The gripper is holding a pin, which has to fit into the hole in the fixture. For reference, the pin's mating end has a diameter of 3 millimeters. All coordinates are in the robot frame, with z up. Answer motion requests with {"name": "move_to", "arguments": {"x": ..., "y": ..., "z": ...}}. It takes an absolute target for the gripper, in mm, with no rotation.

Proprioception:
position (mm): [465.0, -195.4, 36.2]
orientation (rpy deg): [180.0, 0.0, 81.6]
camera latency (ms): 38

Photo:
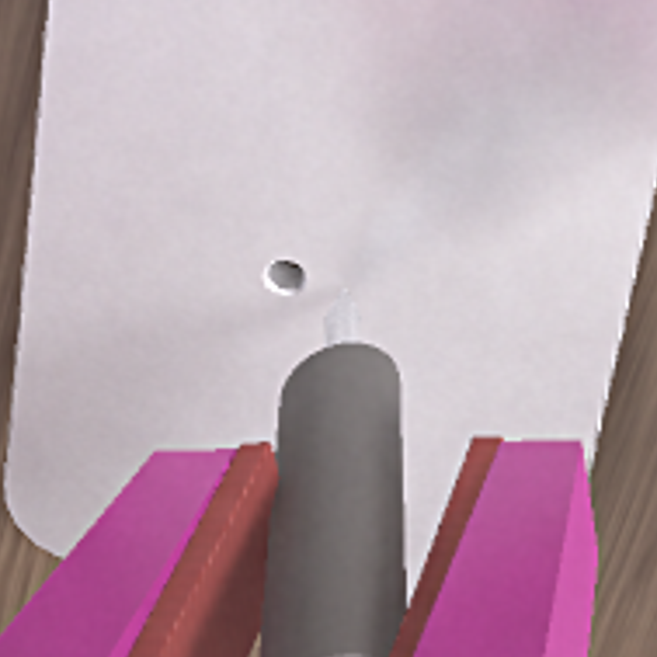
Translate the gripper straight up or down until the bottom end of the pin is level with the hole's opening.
{"name": "move_to", "arguments": {"x": 465.0, "y": -195.4, "z": 36.0}}
